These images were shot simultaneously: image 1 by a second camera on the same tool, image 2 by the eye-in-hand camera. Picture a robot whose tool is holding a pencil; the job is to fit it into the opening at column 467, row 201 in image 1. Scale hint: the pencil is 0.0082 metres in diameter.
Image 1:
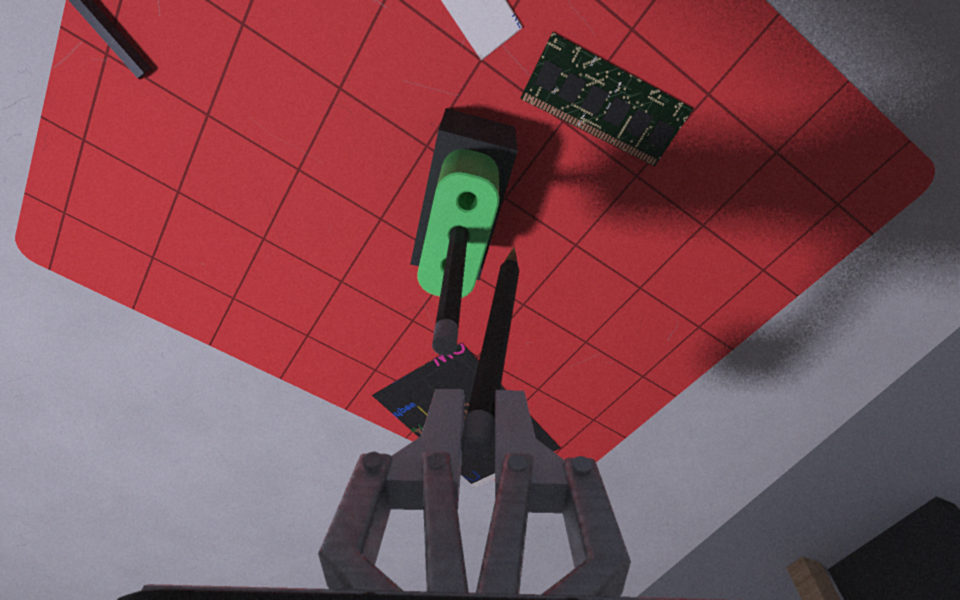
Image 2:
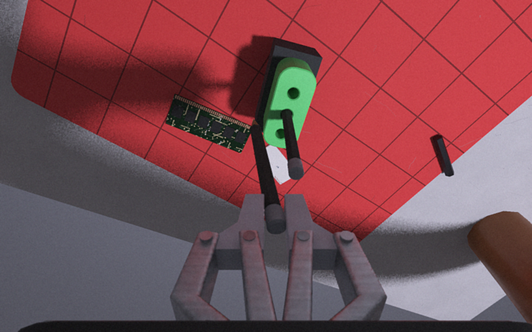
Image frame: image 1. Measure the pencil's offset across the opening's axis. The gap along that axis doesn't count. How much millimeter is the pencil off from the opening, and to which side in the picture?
20.8 mm to the right

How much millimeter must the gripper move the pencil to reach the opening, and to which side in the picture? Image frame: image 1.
20.8 mm to the left

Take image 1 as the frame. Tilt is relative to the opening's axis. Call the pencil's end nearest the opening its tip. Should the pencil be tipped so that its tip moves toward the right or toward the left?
Its tip should move toward the left.

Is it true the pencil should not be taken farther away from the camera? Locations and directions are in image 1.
Yes

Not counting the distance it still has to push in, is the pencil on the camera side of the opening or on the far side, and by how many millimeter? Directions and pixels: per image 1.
On the far side, 16.8 mm.

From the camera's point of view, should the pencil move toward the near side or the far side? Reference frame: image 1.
Toward the near side.
